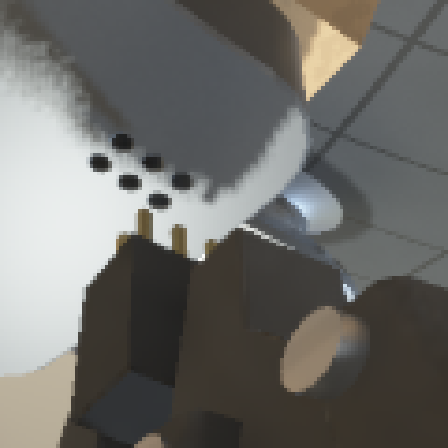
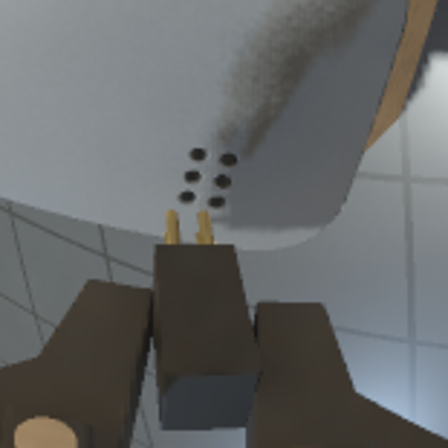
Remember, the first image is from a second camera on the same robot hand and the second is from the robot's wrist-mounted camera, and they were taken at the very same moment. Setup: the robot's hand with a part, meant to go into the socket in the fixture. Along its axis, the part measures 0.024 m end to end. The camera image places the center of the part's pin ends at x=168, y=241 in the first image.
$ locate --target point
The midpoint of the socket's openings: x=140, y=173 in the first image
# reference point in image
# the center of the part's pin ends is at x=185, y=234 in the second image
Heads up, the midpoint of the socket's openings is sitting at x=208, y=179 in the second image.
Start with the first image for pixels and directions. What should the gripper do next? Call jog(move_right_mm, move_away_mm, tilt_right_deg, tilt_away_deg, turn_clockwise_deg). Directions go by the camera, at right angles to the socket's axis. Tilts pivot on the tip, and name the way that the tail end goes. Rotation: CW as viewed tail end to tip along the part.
jog(-3.4, -3.9, -4, 6, 7)
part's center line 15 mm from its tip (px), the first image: x=171, y=345
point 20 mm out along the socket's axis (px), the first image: x=112, y=316
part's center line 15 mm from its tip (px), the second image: x=198, y=332
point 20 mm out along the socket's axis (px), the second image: x=204, y=300
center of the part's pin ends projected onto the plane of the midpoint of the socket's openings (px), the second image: x=187, y=206
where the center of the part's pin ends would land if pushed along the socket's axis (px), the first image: x=172, y=207
